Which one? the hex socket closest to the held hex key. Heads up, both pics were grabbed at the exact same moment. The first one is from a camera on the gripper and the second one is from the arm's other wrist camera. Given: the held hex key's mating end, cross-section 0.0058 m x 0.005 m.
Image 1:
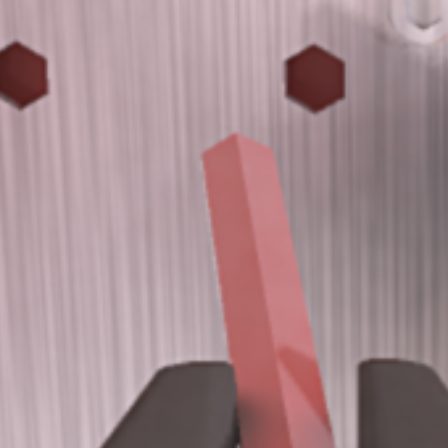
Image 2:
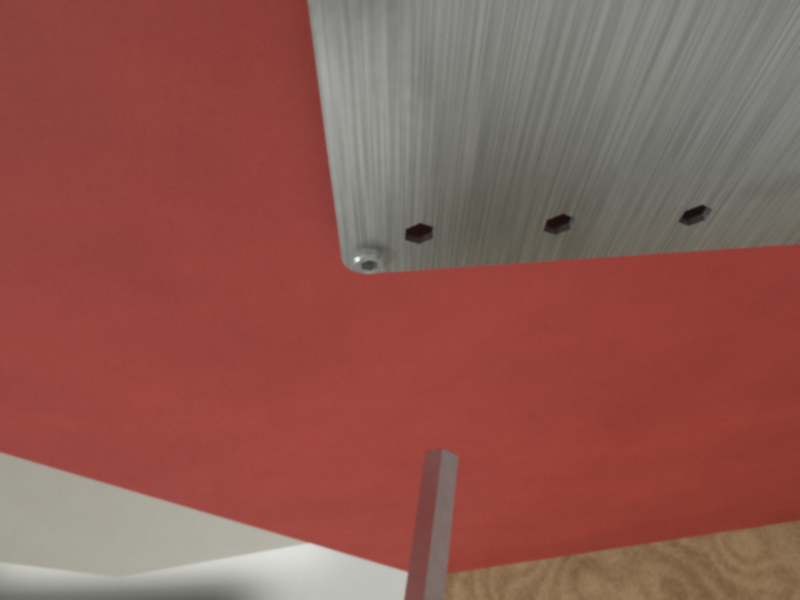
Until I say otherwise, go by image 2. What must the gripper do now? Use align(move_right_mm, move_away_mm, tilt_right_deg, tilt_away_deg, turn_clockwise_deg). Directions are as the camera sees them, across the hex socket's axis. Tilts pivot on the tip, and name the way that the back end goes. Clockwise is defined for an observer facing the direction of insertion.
align(1.3, -0.8, 13, 14, 0)
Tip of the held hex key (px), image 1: (237, 168)
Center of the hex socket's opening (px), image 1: (314, 79)
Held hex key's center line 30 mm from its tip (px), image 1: (273, 375)
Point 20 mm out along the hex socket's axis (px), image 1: (277, 120)
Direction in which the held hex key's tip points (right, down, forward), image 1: [-0.12, -0.54, 0.83]
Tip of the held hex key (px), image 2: (441, 456)
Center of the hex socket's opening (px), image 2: (419, 233)
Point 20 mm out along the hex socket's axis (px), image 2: (431, 322)
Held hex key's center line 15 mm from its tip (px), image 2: (429, 554)
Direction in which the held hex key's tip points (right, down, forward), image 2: [0.16, -0.70, 0.70]
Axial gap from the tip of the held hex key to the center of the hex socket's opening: 43.6 mm
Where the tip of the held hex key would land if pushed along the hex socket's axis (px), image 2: (413, 237)
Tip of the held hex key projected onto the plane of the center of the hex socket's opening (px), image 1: (327, 68)
